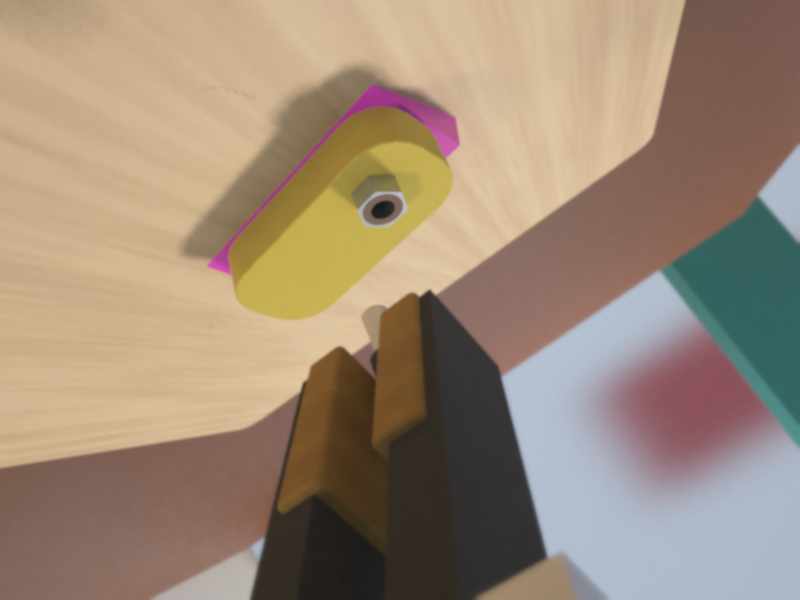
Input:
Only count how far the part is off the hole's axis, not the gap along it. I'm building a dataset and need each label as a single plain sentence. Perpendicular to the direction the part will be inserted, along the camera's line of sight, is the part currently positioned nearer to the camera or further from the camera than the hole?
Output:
It is positioned nearer to the camera.

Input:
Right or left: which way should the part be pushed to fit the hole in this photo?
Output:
It should be pushed to the right.

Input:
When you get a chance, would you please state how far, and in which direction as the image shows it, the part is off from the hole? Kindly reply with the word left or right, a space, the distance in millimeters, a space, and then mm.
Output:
left 9.4 mm
